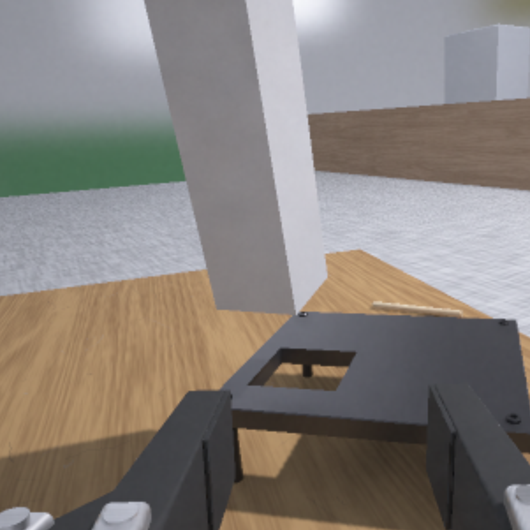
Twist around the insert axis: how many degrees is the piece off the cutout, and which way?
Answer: 5°, clockwise

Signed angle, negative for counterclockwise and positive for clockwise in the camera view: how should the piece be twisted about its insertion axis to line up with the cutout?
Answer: -5°

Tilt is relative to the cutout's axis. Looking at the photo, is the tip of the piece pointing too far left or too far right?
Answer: It's pointing too far right.

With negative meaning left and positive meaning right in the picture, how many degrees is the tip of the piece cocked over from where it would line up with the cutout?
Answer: 4°

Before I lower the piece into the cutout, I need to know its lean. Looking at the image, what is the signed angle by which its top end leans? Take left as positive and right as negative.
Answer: 4°

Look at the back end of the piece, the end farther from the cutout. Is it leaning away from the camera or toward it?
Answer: Toward it

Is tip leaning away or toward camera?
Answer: away

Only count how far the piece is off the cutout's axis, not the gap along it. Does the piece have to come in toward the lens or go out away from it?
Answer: in

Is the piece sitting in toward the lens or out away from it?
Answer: out

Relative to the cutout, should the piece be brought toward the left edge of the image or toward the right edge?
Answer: It should be brought toward the right edge.

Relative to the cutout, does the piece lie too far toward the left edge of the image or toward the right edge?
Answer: It lies too far toward the left edge.
